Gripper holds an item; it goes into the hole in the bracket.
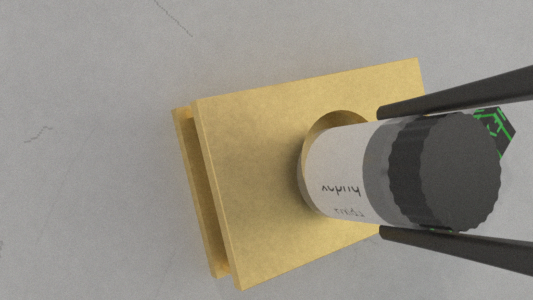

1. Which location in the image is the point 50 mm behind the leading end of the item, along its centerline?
[430, 171]

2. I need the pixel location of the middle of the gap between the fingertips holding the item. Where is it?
[382, 172]

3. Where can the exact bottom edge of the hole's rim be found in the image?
[346, 213]

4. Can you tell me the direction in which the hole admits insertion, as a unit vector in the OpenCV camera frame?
[-0.48, 0.05, 0.88]

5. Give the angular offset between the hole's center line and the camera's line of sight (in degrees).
38 degrees

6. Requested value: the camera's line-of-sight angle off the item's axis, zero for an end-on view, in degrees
36 degrees

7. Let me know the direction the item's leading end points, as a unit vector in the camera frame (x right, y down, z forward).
[-0.47, 0.05, 0.88]

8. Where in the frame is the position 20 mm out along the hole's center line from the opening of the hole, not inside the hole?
[378, 160]

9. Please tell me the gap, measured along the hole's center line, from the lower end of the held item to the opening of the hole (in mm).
3.4 mm

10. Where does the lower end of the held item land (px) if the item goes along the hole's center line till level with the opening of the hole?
[327, 173]

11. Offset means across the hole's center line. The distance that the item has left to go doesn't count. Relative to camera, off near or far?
Near

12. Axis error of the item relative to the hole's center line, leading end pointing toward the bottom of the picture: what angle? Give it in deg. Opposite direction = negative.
0

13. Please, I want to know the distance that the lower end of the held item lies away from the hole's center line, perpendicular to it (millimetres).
10.3 mm
